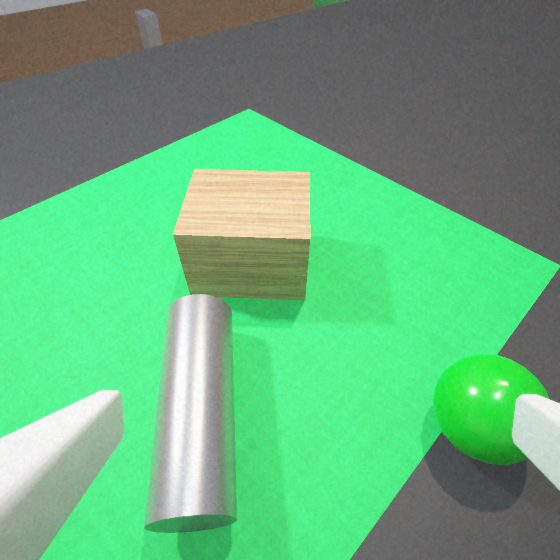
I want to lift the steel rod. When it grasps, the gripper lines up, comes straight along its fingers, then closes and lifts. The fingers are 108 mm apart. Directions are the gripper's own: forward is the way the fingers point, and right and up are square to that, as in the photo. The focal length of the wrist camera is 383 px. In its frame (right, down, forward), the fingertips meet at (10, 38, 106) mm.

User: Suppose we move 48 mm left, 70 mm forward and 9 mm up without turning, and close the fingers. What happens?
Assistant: The fingers miss it, and close on air.
